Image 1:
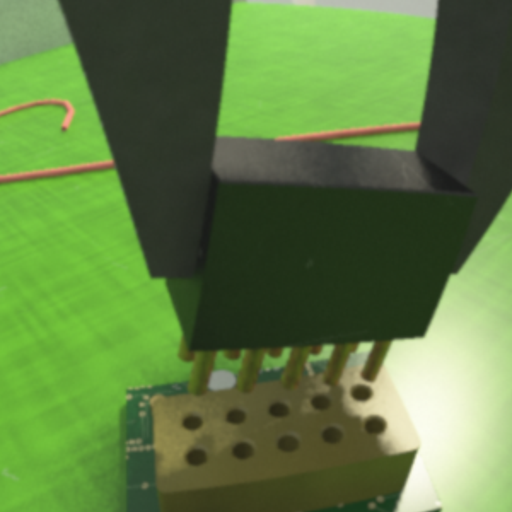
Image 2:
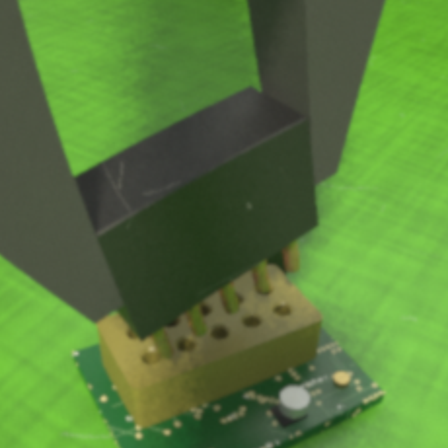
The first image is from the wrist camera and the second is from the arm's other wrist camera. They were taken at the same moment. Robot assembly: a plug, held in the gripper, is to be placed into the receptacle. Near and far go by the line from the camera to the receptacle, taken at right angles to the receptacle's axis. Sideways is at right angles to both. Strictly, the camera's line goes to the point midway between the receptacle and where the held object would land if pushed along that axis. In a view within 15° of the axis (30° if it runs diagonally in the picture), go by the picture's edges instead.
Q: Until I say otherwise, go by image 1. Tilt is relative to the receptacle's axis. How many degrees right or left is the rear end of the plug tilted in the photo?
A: 13° right.
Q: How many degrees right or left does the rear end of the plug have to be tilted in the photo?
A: 13° left.
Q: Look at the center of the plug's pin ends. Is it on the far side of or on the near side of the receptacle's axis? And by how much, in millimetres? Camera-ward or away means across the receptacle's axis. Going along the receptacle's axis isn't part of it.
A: far side, 4 mm
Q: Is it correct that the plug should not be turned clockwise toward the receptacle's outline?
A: No
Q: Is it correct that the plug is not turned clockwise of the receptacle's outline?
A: Yes
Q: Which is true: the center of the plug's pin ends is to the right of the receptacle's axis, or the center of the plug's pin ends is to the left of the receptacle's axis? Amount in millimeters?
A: left, 1 mm
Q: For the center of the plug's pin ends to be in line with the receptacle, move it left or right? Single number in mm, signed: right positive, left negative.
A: 1
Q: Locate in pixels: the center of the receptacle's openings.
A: (283, 424)
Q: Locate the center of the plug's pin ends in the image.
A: (281, 367)
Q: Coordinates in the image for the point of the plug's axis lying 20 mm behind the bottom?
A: (312, 265)
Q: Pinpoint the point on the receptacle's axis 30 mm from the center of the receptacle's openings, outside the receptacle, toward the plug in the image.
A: (290, 282)
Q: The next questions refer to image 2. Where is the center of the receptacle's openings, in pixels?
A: (210, 320)
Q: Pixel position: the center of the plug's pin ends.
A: (220, 297)
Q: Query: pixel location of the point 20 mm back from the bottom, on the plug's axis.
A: (200, 224)
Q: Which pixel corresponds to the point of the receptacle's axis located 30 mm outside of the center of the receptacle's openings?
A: (213, 202)
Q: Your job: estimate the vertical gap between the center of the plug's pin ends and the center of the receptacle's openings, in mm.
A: 10 mm
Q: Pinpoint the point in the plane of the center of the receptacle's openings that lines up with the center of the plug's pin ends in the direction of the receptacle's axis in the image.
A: (219, 332)
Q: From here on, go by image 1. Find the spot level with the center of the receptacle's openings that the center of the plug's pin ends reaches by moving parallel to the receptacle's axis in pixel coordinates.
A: (279, 407)
